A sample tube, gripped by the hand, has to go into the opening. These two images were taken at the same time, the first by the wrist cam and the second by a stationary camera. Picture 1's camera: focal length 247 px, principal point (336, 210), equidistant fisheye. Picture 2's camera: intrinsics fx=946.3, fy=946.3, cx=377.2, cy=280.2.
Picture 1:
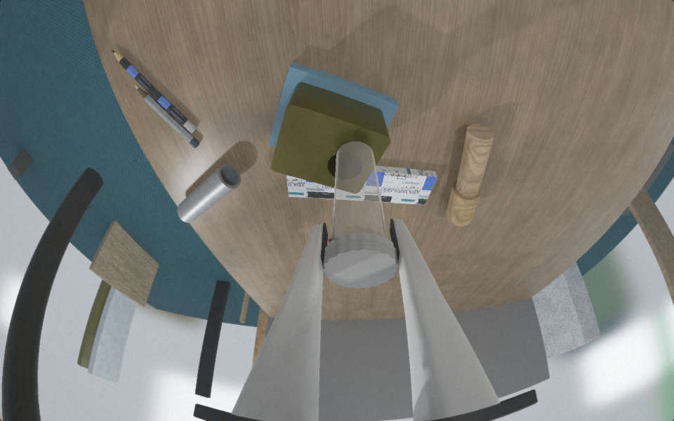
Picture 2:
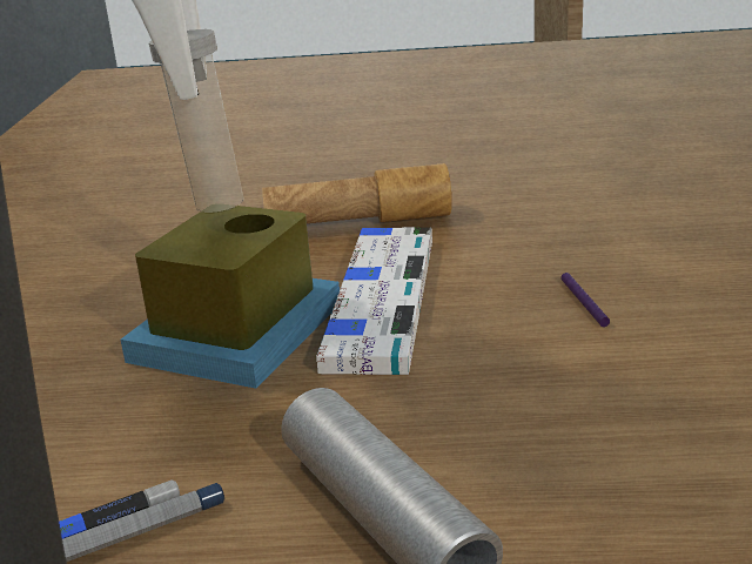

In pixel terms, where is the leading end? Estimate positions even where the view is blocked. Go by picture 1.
(355, 157)
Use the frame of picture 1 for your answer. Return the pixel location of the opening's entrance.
(344, 166)
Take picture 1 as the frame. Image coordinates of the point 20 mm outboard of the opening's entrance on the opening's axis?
(345, 183)
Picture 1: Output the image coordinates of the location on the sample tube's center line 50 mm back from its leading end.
(357, 202)
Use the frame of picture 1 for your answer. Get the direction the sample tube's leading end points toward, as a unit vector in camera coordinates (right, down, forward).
[0.02, -0.70, 0.71]
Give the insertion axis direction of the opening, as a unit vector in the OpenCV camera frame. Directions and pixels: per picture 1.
[0.02, -0.76, 0.65]
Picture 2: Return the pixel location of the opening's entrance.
(249, 223)
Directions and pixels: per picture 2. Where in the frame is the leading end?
(220, 204)
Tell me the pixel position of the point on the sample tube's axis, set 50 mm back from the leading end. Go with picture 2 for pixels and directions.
(200, 121)
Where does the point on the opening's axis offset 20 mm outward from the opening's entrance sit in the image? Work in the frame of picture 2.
(245, 190)
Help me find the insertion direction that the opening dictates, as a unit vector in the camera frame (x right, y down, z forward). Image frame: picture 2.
[0.06, 0.90, 0.43]
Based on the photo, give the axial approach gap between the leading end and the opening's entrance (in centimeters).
1.0 cm
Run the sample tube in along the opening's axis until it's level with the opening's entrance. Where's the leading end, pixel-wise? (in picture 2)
(222, 220)
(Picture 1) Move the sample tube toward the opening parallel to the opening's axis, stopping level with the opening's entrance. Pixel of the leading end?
(354, 149)
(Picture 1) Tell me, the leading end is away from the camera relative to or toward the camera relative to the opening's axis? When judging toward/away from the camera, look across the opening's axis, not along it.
Toward
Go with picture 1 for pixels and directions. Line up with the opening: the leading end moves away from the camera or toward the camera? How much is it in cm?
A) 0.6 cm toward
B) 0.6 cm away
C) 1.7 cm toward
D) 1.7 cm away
D
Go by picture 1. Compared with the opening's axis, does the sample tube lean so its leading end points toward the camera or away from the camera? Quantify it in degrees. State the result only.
Away, 4.6°
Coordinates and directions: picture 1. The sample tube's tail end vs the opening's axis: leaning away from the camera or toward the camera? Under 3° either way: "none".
Toward
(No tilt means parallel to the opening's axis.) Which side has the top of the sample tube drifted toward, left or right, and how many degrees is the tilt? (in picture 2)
Left, 4.5°
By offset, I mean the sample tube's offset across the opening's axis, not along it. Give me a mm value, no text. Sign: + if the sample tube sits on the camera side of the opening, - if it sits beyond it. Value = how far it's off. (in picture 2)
-11
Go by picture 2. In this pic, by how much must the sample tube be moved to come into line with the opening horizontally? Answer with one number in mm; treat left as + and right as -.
-15 mm
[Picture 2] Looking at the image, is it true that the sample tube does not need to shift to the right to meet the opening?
No
